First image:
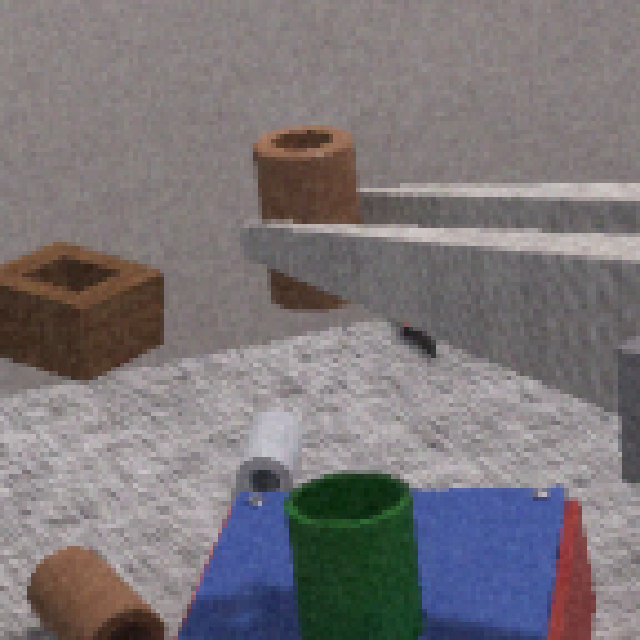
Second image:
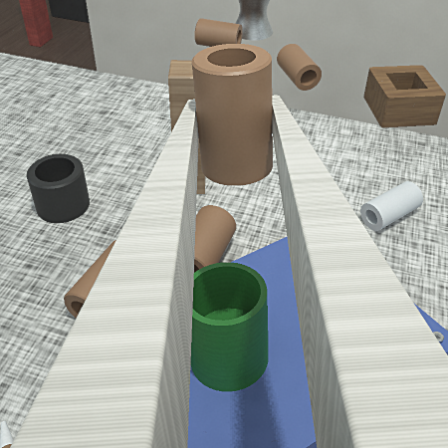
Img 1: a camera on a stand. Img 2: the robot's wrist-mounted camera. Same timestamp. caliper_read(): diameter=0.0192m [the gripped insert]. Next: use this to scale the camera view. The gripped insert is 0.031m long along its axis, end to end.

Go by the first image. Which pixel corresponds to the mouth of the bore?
(348, 498)

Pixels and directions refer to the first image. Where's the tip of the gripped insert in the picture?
(320, 293)

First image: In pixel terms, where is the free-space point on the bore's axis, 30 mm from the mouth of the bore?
(332, 359)

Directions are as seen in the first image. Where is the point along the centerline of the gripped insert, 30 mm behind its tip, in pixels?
(303, 144)

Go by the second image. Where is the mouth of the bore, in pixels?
(224, 291)

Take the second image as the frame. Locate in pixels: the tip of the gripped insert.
(237, 165)

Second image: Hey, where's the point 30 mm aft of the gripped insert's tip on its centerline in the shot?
(231, 60)

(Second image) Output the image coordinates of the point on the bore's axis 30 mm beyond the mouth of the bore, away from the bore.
(218, 212)

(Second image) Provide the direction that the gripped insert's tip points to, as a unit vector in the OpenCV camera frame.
[0.03, 0.84, 0.54]

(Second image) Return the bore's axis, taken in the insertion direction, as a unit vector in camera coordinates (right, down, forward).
[0.03, 0.84, 0.54]

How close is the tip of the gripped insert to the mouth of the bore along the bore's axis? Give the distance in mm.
40.7 mm

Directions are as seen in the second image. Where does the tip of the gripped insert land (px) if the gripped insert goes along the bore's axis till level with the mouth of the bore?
(243, 275)

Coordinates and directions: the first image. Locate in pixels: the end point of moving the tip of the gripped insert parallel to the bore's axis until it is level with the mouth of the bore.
(341, 481)

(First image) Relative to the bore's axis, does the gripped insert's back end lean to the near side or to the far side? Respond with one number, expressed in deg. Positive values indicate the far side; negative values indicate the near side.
0

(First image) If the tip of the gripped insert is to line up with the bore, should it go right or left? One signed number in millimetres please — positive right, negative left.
1.1

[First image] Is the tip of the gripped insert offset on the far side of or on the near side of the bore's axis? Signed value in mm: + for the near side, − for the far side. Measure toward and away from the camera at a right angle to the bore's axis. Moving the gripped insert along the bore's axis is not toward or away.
-8.6

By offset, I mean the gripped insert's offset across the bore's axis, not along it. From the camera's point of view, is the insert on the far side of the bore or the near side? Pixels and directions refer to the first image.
The far side

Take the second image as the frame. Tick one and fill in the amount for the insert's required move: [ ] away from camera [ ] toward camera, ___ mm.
Toward camera, 6.3 mm
